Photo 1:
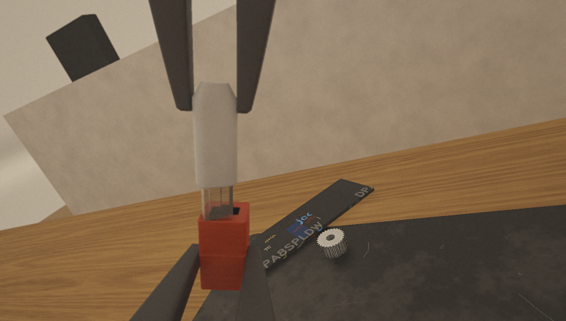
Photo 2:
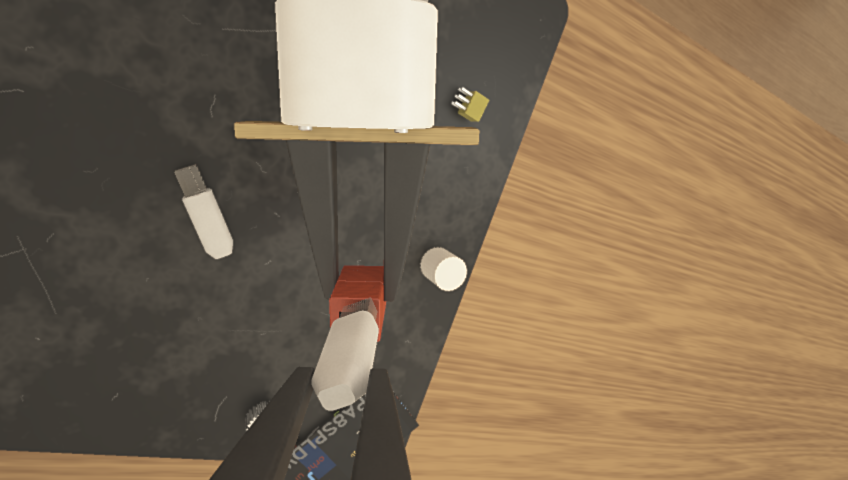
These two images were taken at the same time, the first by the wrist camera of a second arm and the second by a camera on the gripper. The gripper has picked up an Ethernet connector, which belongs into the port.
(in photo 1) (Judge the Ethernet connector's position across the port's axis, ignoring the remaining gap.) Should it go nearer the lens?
No
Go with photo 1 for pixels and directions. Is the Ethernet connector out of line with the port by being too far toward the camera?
Yes
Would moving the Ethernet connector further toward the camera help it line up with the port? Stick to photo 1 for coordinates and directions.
No
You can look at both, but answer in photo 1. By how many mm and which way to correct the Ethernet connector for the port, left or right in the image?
3.2 mm right
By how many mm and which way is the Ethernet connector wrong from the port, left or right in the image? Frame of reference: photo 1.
3.2 mm left
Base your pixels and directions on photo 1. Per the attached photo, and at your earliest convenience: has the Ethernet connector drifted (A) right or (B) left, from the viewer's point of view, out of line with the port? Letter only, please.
B
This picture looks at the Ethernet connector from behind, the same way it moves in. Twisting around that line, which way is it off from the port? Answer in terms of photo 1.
Counterclockwise.
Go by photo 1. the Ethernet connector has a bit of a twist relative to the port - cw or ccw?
ccw
